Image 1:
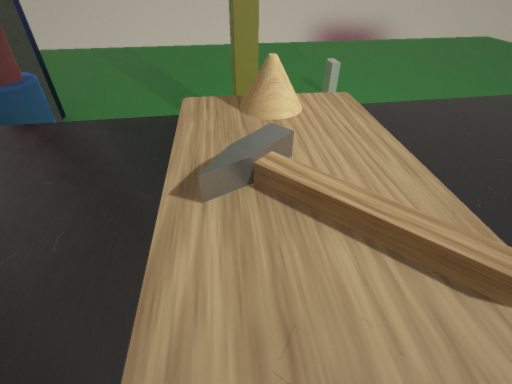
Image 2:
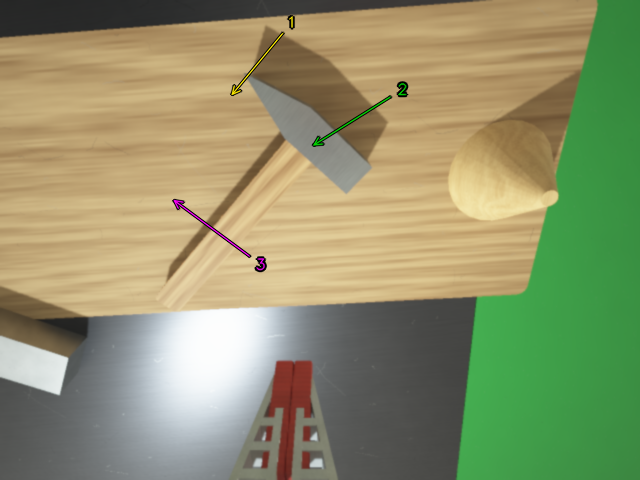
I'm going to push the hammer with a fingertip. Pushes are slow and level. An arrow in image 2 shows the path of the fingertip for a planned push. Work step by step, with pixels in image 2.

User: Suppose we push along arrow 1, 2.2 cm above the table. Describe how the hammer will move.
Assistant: Center of mass: [306, 149]
Path: [282, 33] to [232, 94]
Looking along the push, its line passes 6.3 cm right of the center of mass.
Pushing on the right turns it counterclockwise.
Answer: It slides, and turns counterclockwise by about 15° (seen from above).
